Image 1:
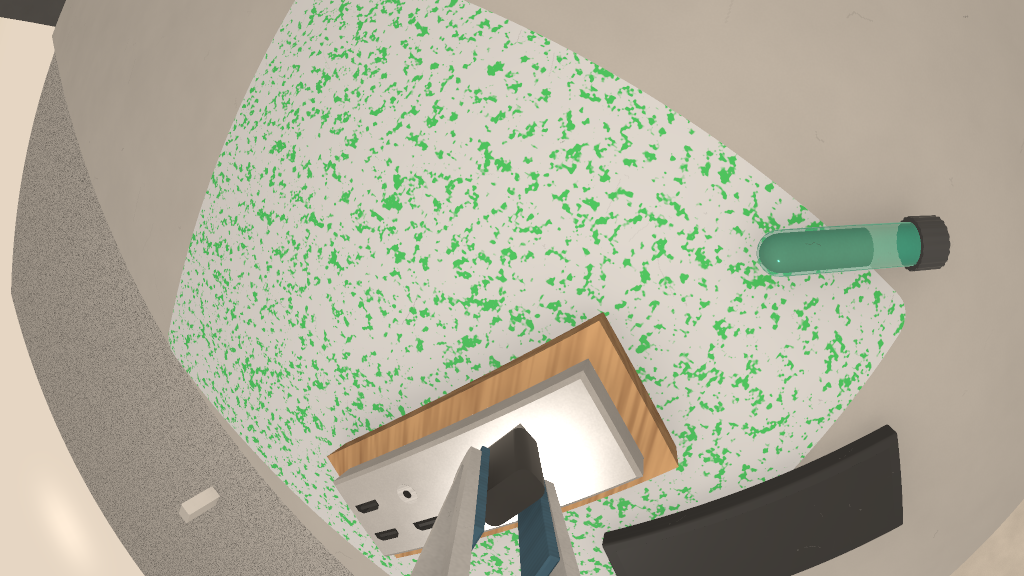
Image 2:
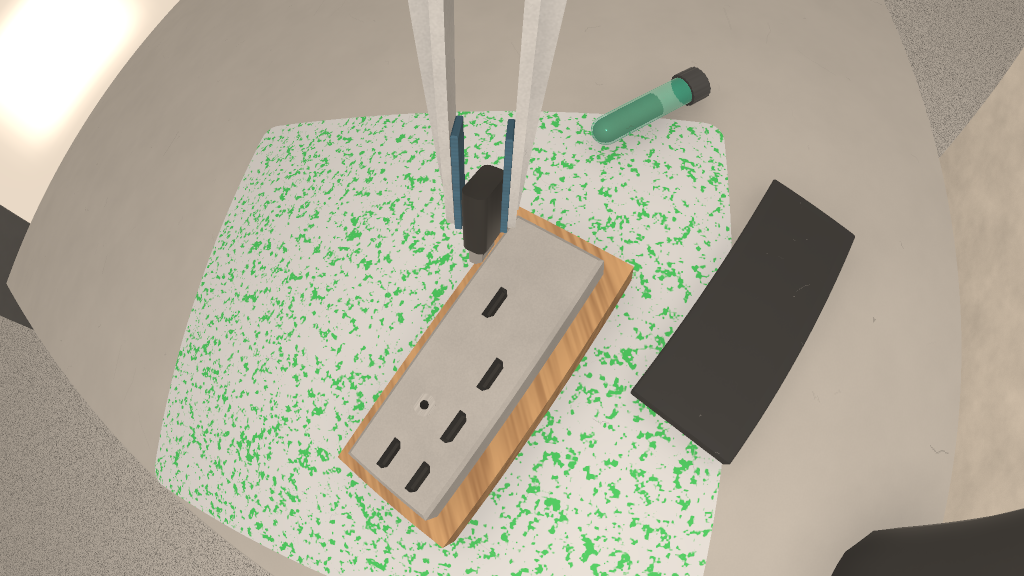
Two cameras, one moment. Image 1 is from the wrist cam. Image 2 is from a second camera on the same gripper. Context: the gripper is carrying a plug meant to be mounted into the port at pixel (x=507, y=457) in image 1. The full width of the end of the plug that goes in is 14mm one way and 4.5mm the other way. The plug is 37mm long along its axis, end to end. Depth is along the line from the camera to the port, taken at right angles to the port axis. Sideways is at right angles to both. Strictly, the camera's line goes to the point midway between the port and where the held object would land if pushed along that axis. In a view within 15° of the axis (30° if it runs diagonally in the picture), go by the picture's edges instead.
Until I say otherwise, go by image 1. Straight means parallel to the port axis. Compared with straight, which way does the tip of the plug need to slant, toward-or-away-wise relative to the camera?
Toward the camera
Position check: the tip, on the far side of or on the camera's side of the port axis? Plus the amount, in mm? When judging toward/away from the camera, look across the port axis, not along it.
15.7 mm to the camera's side
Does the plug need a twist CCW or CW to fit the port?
It needs an 8.5° twist CW.
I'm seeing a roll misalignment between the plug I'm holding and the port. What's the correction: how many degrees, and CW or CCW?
8.5° CW
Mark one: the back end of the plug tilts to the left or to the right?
right
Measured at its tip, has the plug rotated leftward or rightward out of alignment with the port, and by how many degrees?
Leftward, 12.3°
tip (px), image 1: (507, 441)
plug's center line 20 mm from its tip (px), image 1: (507, 468)
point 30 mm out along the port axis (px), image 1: (478, 502)
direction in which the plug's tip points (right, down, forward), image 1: [-0.02, -0.03, 1.00]
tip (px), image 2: (483, 251)
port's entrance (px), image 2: (495, 303)
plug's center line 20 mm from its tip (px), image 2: (483, 217)
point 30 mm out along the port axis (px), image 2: (477, 275)
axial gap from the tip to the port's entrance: 16.4 mm
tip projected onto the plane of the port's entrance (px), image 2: (492, 268)
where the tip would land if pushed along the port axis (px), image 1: (521, 420)
